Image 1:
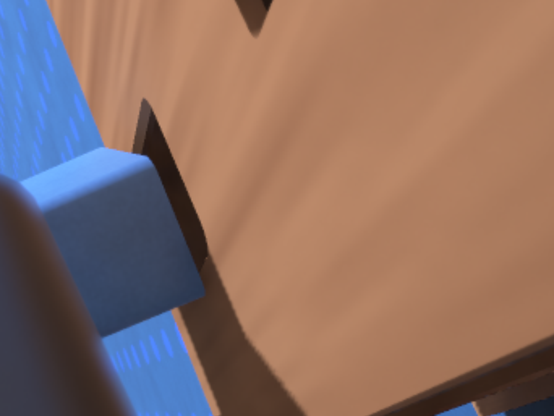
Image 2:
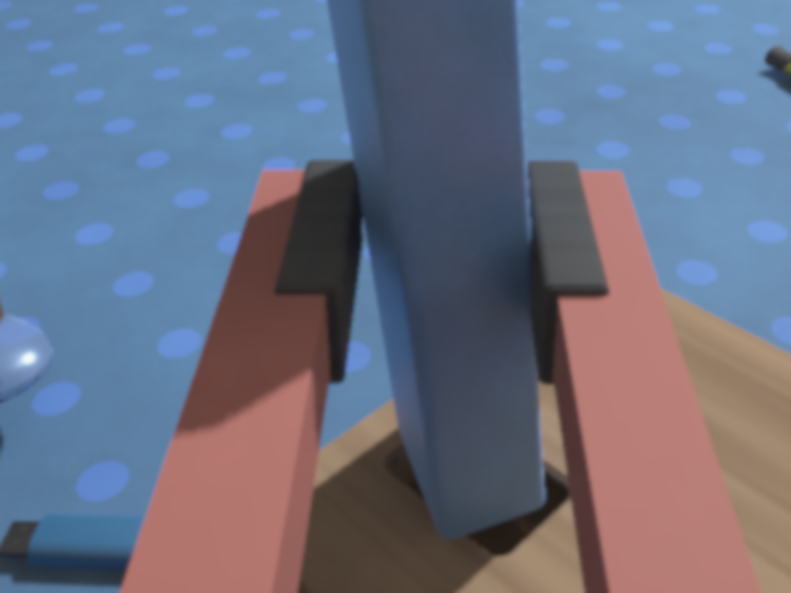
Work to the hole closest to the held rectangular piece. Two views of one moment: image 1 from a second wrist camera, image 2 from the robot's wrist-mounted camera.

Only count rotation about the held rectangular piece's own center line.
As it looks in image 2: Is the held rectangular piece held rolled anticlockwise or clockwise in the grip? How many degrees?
19° anticlockwise
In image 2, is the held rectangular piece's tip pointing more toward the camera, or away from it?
Away
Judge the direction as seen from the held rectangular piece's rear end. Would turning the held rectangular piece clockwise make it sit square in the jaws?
Yes
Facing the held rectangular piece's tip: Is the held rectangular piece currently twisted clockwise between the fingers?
Yes
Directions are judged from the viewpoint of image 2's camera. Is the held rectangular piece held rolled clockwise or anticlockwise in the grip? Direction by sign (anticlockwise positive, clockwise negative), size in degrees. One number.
19
